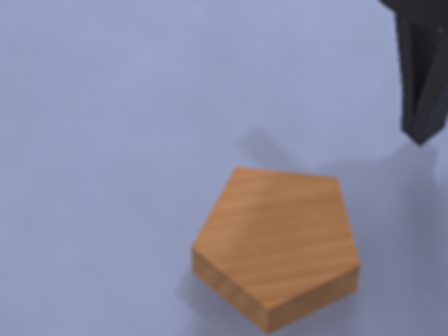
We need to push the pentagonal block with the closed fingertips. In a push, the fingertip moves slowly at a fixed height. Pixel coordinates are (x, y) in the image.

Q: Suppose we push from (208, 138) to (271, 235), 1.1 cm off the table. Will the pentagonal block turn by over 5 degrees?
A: No.
